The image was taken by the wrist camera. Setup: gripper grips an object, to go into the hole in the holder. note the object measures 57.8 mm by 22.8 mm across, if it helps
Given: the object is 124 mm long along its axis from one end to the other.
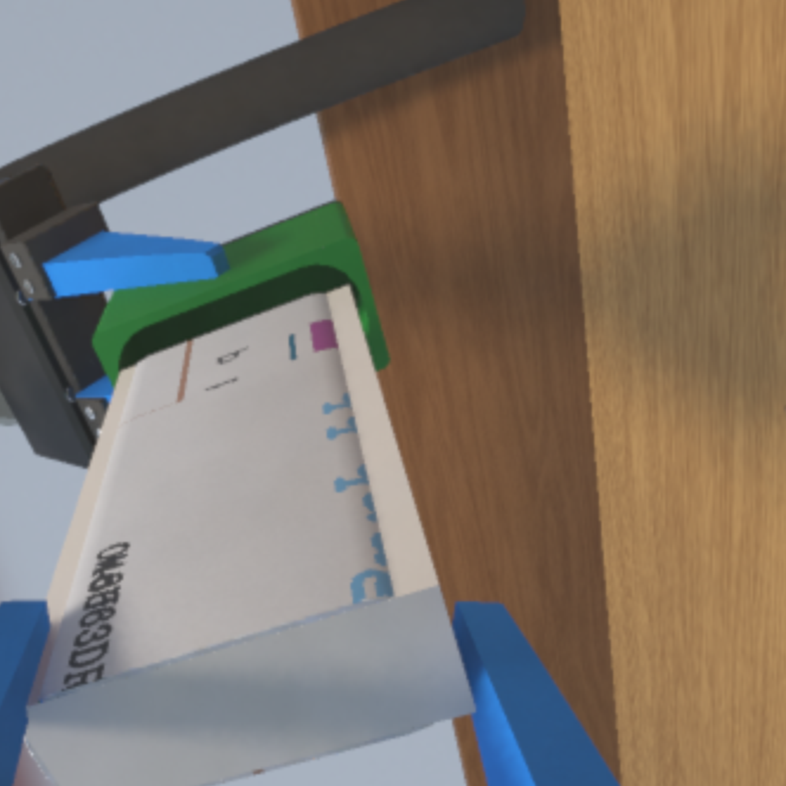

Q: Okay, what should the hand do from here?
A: It's lined up and straight, so push it straight in.
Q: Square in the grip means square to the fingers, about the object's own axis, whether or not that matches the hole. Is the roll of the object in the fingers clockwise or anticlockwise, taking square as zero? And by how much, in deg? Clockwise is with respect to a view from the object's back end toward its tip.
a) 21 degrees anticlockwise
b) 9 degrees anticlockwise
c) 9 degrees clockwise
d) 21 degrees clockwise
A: a
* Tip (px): x=244, y=371
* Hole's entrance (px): x=241, y=351
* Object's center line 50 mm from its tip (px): x=243, y=463
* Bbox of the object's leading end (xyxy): [127, 294, 364, 441]
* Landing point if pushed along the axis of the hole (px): x=245, y=356
